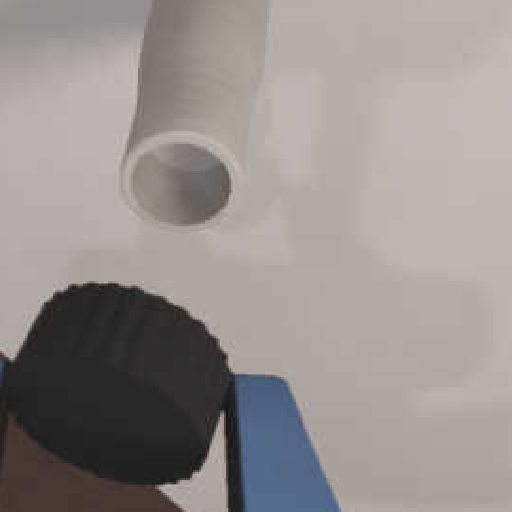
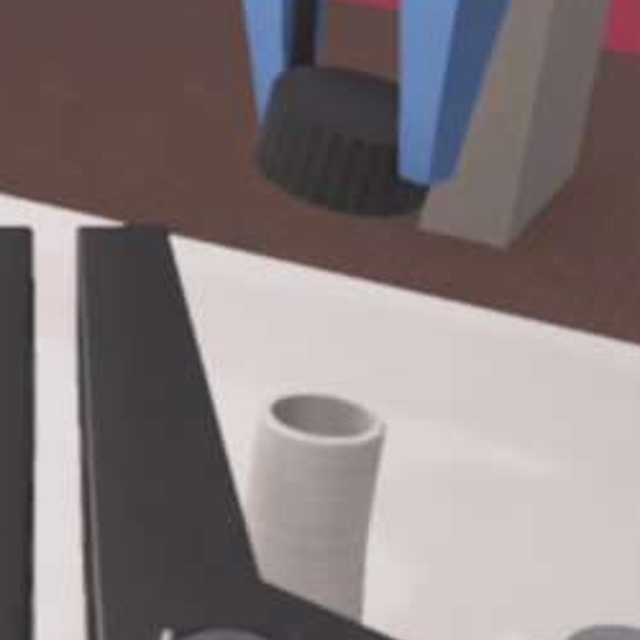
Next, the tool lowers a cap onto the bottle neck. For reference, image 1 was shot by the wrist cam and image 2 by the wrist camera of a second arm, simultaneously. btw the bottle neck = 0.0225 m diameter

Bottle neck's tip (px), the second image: (322, 415)
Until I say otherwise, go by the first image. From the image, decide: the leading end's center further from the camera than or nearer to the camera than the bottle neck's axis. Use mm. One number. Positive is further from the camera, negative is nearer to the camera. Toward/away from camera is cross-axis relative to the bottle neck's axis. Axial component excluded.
-6
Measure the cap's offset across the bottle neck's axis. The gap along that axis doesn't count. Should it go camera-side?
No.
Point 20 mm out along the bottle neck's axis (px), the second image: (339, 309)
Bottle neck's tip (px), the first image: (180, 186)
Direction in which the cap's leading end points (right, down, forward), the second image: [-0.20, 0.83, 0.53]
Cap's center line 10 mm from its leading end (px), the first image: (108, 411)
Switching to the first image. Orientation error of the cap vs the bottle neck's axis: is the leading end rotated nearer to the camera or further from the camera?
Nearer
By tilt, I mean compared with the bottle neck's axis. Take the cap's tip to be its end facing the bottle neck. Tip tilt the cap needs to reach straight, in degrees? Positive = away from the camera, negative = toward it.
+2°
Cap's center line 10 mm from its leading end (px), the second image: (356, 119)
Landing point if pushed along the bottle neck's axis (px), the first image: (169, 156)
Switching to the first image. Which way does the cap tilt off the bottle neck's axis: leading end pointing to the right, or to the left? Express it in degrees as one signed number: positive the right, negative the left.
+10
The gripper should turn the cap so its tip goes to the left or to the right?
So the tip goes to the left.
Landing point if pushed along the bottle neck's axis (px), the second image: (301, 425)
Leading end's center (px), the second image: (340, 175)
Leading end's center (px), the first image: (132, 356)
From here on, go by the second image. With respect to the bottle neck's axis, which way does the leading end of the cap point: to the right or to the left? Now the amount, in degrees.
Left, 7°
